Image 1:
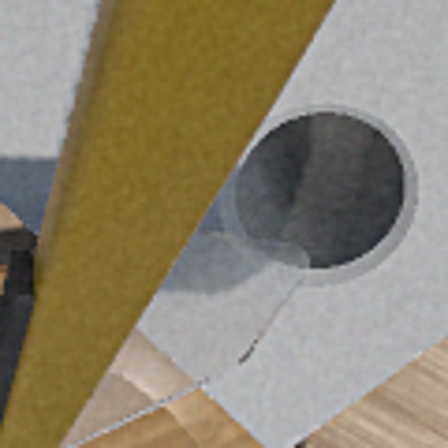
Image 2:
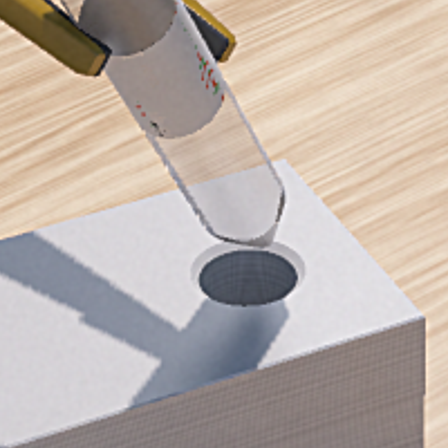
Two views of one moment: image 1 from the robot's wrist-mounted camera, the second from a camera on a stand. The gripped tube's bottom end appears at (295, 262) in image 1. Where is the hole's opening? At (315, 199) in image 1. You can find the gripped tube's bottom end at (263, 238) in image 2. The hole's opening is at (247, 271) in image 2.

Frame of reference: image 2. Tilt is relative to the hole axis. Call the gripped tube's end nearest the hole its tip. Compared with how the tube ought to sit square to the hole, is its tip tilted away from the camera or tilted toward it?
Away from the camera
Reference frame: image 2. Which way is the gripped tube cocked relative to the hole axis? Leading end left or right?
Right
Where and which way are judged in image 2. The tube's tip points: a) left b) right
b
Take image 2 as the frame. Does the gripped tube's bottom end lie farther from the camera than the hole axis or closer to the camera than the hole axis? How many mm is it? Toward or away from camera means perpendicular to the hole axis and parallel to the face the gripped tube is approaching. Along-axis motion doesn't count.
Closer, 1.8 mm
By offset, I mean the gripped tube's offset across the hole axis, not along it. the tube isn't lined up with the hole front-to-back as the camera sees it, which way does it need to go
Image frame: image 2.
back, away from the camera
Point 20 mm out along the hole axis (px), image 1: (282, 271)
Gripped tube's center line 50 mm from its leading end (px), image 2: (193, 120)
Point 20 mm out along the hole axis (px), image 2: (244, 192)
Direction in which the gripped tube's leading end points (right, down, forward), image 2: [0.29, 0.49, 0.82]
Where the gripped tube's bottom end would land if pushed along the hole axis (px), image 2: (264, 276)
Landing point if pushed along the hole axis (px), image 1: (310, 228)
